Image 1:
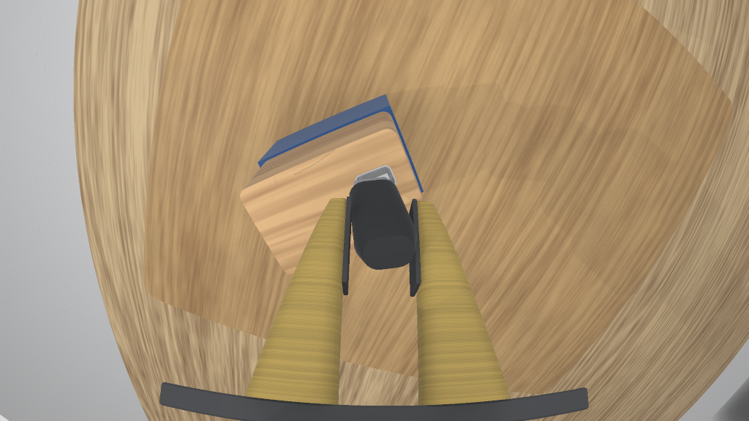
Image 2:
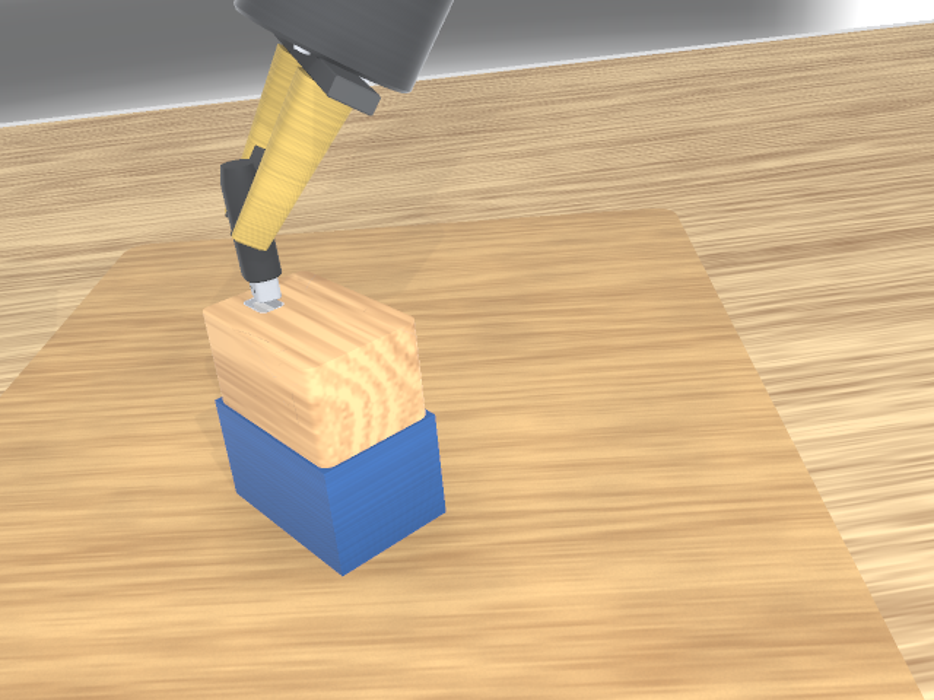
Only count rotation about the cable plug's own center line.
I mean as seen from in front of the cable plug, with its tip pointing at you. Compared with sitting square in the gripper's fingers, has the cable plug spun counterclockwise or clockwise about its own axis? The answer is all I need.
clockwise
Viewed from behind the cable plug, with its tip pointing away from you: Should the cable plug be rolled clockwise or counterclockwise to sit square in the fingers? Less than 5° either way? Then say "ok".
clockwise
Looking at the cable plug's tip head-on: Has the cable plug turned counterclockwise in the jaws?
no
